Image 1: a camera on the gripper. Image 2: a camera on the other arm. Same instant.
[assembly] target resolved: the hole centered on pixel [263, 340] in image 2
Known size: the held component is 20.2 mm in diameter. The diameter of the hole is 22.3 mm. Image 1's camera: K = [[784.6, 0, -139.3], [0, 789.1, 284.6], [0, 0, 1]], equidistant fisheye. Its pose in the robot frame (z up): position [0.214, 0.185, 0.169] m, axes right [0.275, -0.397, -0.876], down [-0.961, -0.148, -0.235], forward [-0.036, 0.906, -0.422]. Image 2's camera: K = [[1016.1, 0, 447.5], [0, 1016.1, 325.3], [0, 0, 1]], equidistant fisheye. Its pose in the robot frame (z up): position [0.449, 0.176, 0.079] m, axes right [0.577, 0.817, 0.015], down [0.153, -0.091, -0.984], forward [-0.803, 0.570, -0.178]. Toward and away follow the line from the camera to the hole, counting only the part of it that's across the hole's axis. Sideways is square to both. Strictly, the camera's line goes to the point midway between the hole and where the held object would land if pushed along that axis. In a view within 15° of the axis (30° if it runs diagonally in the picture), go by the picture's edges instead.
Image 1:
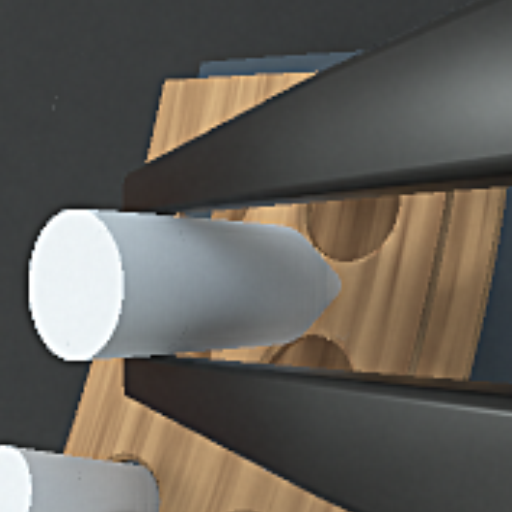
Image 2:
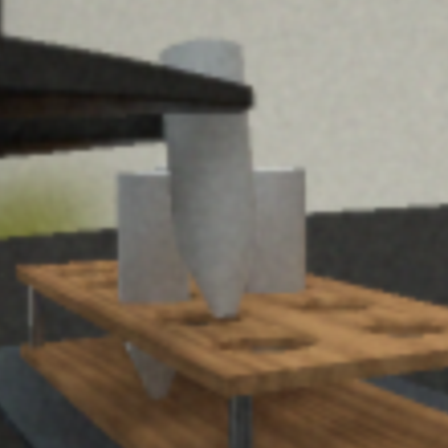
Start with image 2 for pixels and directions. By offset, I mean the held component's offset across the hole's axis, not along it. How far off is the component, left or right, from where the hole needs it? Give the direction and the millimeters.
8.4 mm left
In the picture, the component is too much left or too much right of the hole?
Too much left
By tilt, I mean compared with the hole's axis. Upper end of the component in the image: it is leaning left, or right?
left
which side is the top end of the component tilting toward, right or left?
left
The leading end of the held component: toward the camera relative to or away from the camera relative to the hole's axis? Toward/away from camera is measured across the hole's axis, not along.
Away
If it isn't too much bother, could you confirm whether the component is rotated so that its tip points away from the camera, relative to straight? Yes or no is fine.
No
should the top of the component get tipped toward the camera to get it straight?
yes
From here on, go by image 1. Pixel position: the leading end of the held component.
(330, 285)
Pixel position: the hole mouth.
(348, 203)
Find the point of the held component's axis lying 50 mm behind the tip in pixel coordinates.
(146, 284)
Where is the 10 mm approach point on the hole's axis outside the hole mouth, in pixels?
(323, 186)
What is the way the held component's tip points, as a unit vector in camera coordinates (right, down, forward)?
[0.92, 0.00, 0.40]
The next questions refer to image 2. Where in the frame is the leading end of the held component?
(225, 317)
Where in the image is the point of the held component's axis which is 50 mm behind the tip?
(205, 107)
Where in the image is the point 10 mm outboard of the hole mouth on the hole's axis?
(262, 295)
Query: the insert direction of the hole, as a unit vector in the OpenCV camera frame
[-0.01, 0.98, 0.18]
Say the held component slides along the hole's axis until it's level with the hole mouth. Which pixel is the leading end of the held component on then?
(226, 329)
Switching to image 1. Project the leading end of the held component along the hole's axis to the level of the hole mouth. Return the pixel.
(337, 288)
